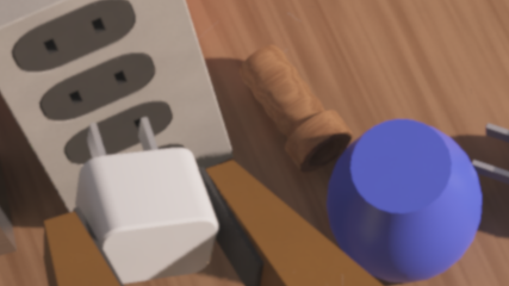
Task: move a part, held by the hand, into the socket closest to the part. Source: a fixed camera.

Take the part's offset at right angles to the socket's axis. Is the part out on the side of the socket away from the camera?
Yes
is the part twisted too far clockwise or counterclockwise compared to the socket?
clockwise
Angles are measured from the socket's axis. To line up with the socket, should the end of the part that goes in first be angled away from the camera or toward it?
toward
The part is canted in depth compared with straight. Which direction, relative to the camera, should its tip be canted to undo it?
Toward the camera
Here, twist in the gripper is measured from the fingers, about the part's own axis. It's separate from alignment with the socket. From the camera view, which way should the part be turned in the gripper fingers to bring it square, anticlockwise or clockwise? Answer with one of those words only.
anticlockwise
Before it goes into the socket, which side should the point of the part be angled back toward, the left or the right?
It should be angled back toward the left.
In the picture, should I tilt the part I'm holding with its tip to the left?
Yes
